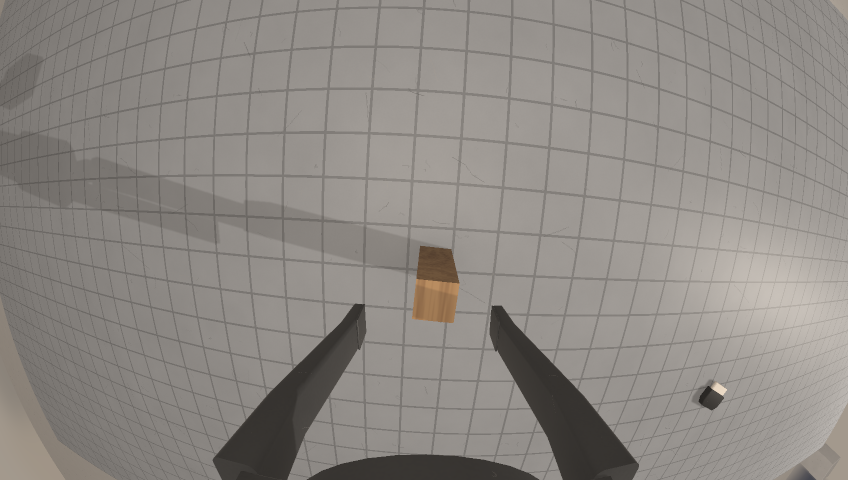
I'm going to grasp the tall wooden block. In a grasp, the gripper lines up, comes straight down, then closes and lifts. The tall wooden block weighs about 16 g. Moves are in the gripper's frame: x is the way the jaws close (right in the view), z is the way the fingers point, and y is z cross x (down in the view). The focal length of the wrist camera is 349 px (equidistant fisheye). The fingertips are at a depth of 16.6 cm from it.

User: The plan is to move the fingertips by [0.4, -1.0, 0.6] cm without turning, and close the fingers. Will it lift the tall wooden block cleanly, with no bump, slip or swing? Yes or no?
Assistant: Yes

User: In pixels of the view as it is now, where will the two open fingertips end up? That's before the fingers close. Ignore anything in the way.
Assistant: [375, 295] and [498, 296]
